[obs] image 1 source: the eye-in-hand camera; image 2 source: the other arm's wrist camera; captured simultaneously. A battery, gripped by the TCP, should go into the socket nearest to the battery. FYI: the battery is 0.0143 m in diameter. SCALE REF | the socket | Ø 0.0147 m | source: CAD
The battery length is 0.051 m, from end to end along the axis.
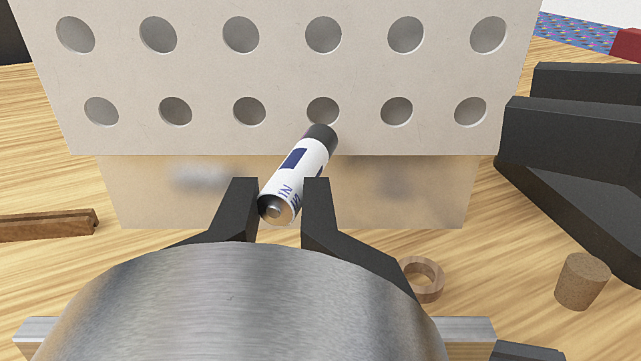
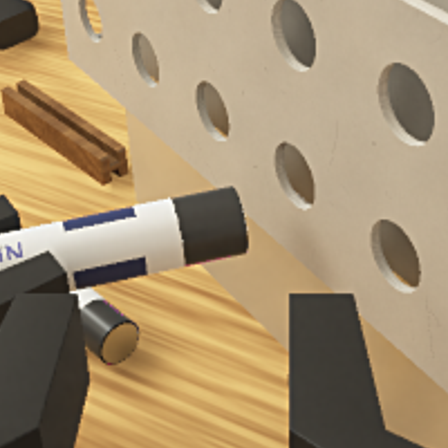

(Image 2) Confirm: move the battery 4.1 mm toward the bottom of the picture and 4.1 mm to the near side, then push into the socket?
Not yet. That move goes the wrong way. Tilt the battery's tail end 11° toward the bottom of the picture and 15° to the near side, pivoting on its tip. Move the battery 4.1 mm toward the top of the picture and 4.1 mm to the near side. Then push it straight in.
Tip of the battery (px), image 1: (322,138)
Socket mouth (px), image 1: (323,112)
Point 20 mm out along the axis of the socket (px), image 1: (323,133)
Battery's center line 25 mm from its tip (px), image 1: (301,169)
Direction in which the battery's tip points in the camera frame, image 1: [0.31, -0.55, 0.78]
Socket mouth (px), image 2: (294,175)
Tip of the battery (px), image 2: (240,219)
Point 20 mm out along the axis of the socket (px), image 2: (211,209)
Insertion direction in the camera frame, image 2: [0.82, -0.38, 0.42]
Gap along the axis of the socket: 13.3 mm
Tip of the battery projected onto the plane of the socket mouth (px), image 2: (293,197)
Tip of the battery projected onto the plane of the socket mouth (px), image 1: (322,124)
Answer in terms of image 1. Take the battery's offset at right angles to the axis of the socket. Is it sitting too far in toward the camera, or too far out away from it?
Too far out away from it
